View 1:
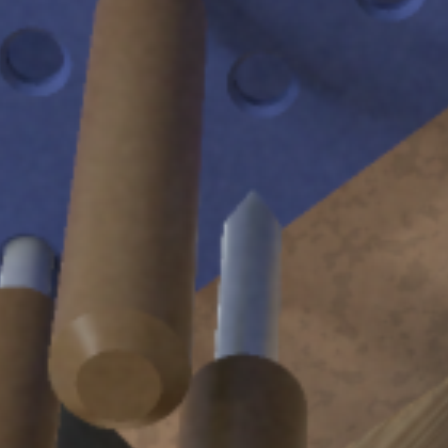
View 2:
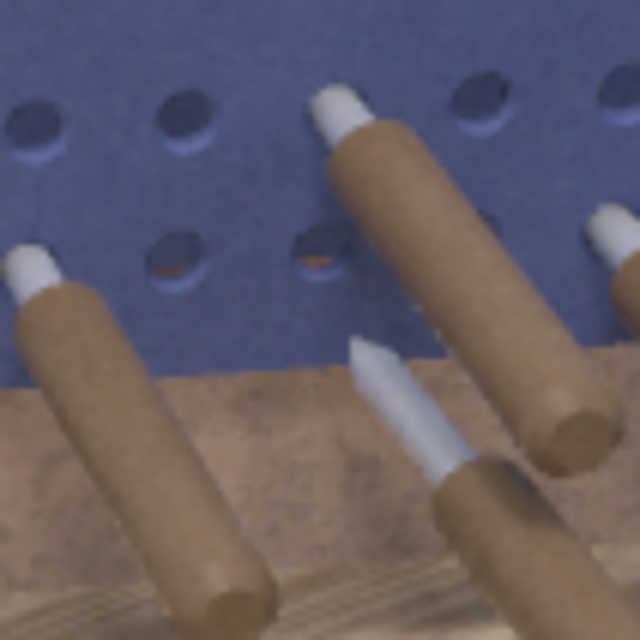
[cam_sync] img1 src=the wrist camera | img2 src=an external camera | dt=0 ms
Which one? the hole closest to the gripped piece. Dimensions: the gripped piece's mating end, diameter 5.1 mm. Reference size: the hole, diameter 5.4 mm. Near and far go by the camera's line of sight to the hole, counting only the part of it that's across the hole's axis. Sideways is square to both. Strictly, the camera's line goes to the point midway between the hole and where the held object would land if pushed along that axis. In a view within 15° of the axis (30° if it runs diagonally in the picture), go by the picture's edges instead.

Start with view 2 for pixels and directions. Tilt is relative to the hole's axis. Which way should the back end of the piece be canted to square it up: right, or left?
It should be canted left.
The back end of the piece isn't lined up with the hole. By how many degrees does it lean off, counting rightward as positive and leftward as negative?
+1.9°
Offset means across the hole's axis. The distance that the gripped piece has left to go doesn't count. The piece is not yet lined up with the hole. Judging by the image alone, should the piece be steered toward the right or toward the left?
Toward the right
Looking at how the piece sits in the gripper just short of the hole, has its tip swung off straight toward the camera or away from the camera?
Its tip has swung 1.5° away from the camera.
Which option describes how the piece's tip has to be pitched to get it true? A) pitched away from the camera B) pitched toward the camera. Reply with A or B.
B
